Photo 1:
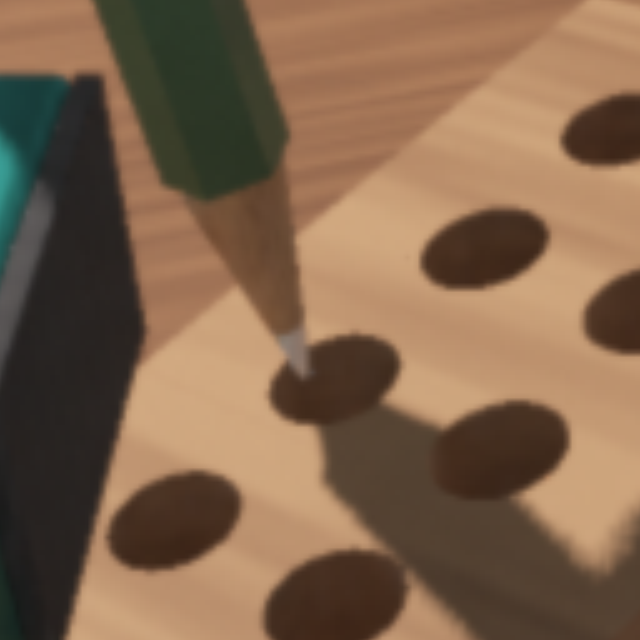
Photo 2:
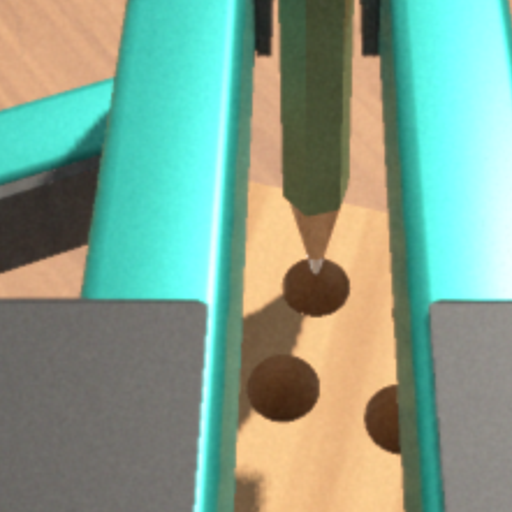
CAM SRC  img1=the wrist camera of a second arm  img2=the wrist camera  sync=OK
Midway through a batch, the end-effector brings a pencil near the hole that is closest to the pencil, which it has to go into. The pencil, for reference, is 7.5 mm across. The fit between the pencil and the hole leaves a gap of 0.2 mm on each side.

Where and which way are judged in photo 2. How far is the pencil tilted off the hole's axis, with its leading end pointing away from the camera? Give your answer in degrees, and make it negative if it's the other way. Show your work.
If it were straight, the pencil would be seen about 34° from end-on
It's seen about 34° from end-on
Its back end leans 34 - 34 = 0°
Answer: 0
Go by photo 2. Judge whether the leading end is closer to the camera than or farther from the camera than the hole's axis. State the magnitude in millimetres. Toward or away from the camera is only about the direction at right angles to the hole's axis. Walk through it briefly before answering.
Photo 2: leading end at (315, 271), hole at (316, 286)
Photo 1: leading end at (305, 373), hole at (334, 378)
Let g be the gap along the axis, d the offset away from photo 2's camera, and s the offset to the right in photo 2
s ≈ 0.0 mm
In photo 2 it looks 1.7 mm out along the axis: 0.55 g + 0.83 d = 1.7
In photo 1 it looks 0.9 mm out along the axis: 0.8 g + 0.4 d + 0.45 s = 0.9
Solving: g = 0.2 mm, d = 1.9 mm
Answer: 1.9 mm farther
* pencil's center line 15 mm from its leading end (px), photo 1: (228, 165)
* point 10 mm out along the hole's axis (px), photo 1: (285, 242)
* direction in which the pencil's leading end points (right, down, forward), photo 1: [0.18, 0.76, 0.62]
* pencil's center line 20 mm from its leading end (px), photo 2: (316, 162)
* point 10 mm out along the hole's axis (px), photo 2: (316, 234)
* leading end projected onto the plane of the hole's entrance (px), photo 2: (315, 272)
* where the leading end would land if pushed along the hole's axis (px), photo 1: (305, 375)
